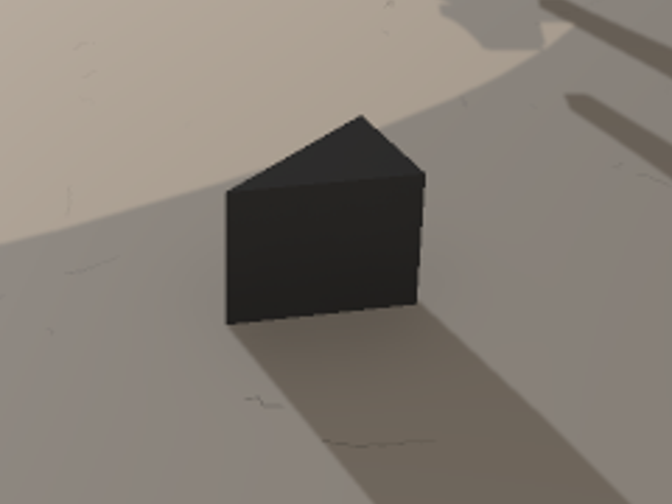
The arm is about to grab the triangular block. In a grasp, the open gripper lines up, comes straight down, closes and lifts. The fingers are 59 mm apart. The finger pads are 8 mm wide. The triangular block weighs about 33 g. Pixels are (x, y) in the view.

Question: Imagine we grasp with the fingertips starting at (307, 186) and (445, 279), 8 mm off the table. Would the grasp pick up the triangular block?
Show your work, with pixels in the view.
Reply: Way in: clear.
The fingers overlap it by 36 mm from their tips.
They only catch its edge, so the first finger pushes it aside.
Answer: No
